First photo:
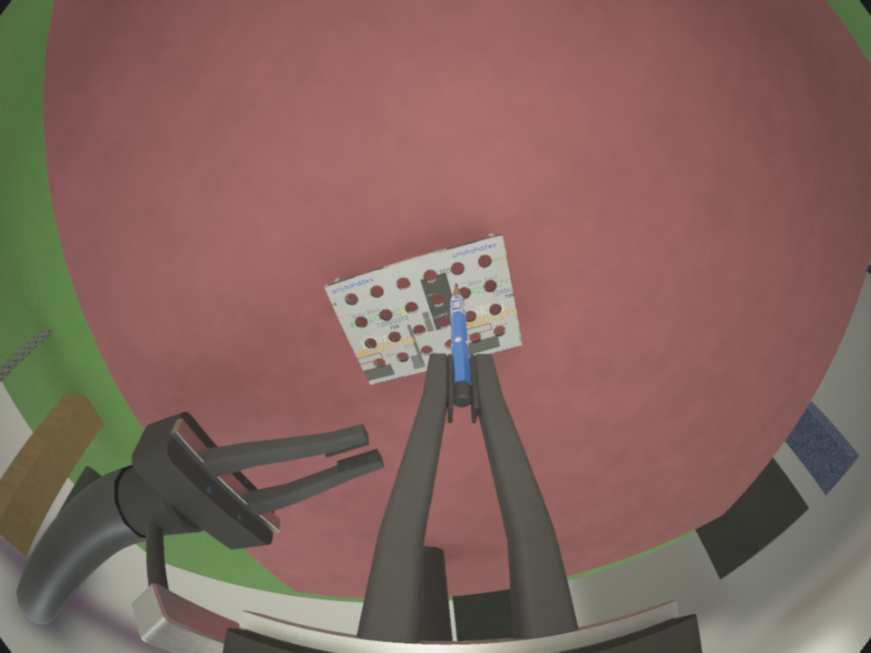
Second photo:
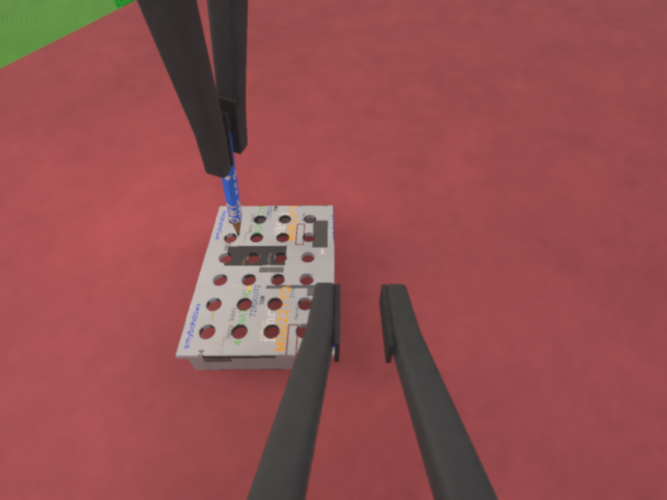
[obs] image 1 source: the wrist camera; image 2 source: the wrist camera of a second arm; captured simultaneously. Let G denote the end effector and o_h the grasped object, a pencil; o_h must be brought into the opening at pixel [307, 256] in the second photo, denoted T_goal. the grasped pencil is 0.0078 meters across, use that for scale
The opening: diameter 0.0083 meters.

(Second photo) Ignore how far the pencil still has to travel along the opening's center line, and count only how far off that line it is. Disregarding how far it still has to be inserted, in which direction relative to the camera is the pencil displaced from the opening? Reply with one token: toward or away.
away
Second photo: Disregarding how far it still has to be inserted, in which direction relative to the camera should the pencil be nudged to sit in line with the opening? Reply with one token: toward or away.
toward
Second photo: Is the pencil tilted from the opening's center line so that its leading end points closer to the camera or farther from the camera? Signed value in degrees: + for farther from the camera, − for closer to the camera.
9
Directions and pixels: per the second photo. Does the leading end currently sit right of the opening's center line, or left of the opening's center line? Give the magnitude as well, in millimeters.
38.4 mm left
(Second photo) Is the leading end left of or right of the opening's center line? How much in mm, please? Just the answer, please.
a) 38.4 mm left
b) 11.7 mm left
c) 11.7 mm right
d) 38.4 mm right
a
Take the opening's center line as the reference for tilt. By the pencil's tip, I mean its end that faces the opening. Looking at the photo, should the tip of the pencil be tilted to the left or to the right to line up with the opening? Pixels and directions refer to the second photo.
To the right.
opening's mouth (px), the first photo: (451, 344)
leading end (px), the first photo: (456, 283)
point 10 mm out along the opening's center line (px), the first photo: (452, 353)
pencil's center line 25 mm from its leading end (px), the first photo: (457, 308)
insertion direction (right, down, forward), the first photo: [-0.07, -0.49, 0.87]
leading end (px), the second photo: (238, 235)
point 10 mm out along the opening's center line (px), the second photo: (306, 245)
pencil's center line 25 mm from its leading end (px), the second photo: (234, 209)
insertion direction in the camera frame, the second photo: [0.01, 0.65, 0.76]
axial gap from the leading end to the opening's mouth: 5.0 mm
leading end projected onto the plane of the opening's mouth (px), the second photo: (240, 241)
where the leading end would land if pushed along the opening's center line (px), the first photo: (455, 280)
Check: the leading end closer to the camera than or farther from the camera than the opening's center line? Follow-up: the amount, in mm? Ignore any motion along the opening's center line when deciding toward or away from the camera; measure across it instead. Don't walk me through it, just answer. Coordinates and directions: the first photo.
43.3 mm closer
